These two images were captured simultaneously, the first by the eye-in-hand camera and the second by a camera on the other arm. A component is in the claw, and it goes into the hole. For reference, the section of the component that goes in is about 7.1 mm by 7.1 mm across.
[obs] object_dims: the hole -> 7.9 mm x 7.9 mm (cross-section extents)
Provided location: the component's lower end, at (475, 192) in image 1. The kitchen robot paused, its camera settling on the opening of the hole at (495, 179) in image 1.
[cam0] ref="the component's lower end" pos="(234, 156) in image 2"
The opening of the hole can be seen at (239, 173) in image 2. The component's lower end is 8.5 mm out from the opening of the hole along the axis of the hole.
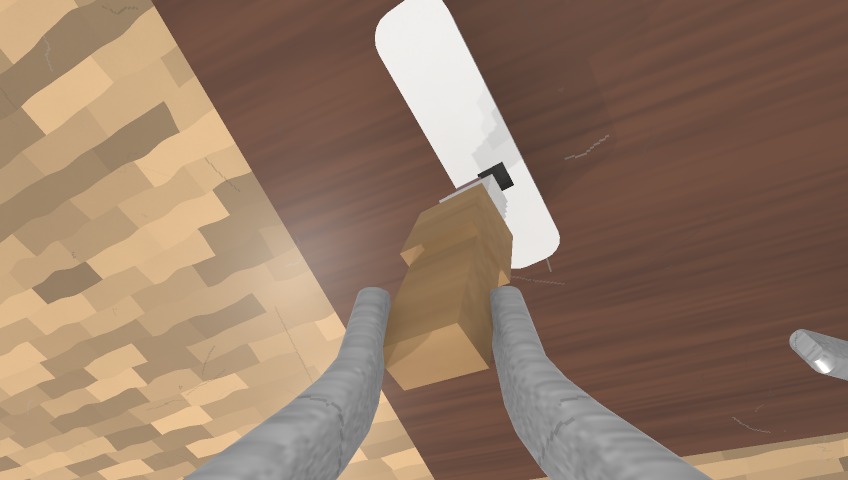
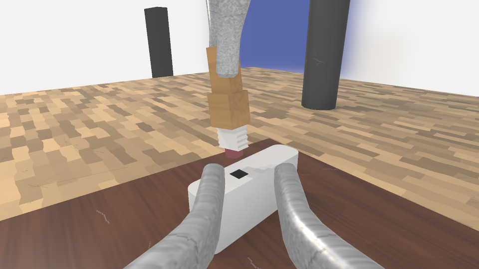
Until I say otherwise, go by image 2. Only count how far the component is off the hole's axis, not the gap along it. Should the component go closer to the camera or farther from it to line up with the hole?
Closer

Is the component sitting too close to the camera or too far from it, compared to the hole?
Too far

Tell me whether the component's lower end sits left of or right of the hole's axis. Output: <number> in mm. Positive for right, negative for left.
-2

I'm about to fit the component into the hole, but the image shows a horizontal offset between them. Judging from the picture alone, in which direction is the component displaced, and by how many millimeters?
Left, 2 mm.

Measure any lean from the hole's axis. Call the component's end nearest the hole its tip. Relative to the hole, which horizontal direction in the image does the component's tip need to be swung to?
Left

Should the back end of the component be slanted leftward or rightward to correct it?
It should be slanted rightward.

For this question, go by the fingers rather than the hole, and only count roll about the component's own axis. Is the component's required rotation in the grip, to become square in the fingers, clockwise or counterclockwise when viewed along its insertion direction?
Clockwise

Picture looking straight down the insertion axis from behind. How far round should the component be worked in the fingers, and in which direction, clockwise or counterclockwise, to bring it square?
32° clockwise

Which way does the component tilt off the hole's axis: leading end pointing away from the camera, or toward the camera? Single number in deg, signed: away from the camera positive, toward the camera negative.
-6

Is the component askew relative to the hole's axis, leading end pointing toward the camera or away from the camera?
Toward

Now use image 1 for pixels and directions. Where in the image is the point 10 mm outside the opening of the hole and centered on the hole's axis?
(497, 191)

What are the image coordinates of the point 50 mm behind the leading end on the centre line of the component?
(441, 313)

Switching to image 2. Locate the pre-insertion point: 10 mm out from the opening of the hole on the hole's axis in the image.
(239, 158)

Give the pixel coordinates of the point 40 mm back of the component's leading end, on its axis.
(226, 85)

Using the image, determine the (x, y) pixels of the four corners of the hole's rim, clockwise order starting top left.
(229, 173), (239, 169), (248, 173), (239, 179)

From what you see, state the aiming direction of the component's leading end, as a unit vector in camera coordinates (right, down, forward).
[0.10, 0.96, 0.27]

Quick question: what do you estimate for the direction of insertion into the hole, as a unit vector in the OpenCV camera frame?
[0.00, 0.93, 0.36]

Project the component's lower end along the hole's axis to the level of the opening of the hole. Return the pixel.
(234, 169)

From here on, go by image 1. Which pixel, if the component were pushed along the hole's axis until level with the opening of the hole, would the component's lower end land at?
(474, 182)
